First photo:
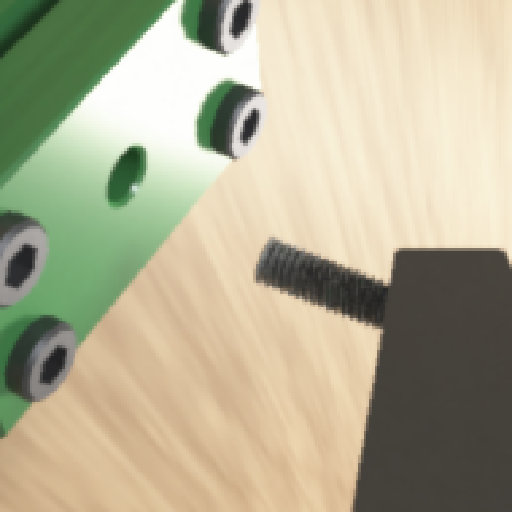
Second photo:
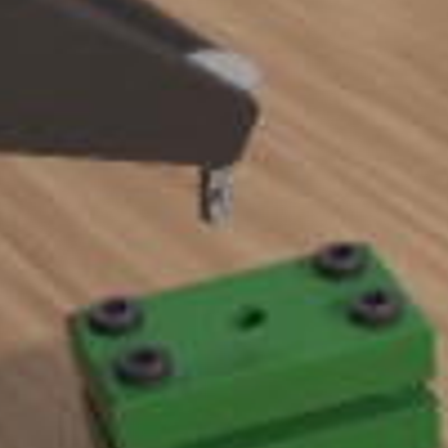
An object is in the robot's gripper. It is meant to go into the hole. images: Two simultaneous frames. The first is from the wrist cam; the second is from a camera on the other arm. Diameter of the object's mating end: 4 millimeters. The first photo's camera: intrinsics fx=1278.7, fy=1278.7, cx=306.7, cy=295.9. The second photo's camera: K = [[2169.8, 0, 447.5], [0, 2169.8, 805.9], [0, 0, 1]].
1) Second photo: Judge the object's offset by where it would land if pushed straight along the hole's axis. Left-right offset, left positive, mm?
1.8 mm
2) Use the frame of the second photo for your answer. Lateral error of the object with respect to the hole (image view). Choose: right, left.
Left
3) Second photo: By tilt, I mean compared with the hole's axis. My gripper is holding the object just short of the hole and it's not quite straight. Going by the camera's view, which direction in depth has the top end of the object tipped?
Toward the camera
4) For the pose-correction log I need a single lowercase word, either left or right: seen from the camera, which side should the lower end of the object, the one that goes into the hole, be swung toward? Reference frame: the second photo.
right
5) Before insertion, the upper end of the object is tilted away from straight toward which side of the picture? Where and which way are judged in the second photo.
Right
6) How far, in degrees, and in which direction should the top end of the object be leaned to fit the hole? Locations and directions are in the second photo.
8° to the left
